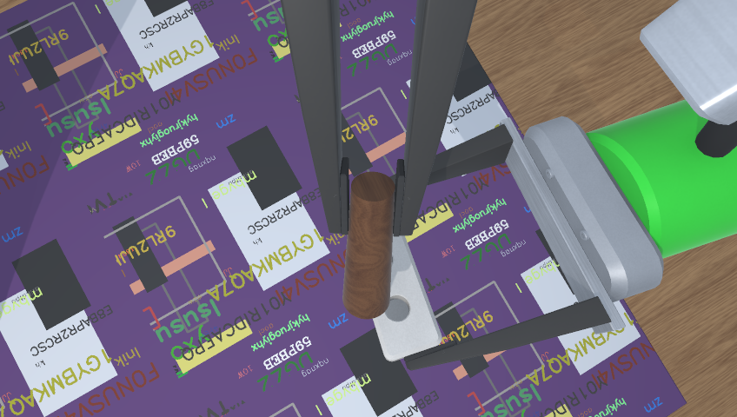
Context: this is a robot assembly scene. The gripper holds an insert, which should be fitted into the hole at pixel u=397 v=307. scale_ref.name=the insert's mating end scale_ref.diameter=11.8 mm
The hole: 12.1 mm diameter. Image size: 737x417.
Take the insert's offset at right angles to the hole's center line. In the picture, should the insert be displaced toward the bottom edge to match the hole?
No
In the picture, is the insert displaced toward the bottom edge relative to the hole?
Yes
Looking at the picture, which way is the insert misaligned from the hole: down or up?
Down
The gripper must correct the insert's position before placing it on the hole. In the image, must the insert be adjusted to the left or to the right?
To the right
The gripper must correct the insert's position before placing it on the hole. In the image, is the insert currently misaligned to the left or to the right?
To the left
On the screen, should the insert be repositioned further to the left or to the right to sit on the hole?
It should be repositioned further to the right.
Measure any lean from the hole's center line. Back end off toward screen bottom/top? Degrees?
Toward screen top, 20.7°
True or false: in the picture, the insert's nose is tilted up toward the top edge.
False
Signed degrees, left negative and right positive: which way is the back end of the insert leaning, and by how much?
+4.4°
